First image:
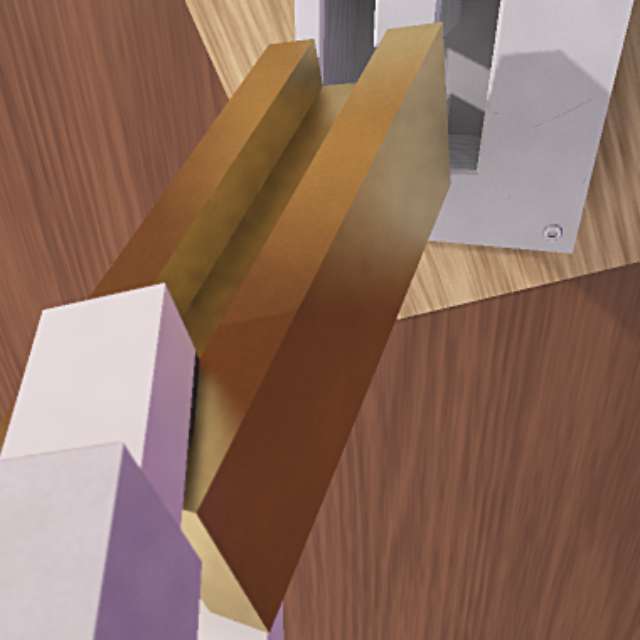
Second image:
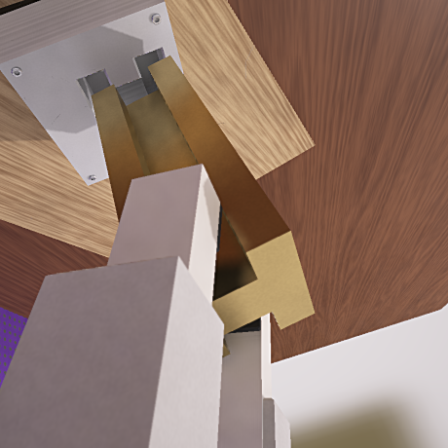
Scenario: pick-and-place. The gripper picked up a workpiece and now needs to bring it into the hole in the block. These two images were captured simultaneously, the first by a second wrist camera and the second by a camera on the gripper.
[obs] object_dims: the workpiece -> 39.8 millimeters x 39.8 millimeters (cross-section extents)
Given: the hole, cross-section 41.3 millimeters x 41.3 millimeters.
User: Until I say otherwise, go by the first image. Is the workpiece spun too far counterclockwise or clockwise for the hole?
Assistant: Counterclockwise
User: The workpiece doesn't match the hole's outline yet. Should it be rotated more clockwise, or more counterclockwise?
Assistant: It should be rotated more clockwise.
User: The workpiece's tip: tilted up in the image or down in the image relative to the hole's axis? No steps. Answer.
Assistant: Up
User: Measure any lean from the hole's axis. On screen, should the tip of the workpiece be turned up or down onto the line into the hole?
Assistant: down
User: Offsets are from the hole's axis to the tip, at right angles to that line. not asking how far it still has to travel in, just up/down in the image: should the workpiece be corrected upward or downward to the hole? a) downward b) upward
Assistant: b
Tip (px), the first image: (362, 115)
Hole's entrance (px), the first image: (400, 86)
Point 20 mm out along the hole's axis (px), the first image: (379, 109)
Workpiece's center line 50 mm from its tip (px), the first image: (288, 251)
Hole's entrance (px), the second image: (133, 98)
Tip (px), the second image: (150, 112)
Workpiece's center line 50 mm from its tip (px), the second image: (174, 167)
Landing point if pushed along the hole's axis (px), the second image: (141, 91)
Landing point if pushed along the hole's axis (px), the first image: (380, 97)
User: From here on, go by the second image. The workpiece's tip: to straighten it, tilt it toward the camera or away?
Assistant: Toward, by 16°.
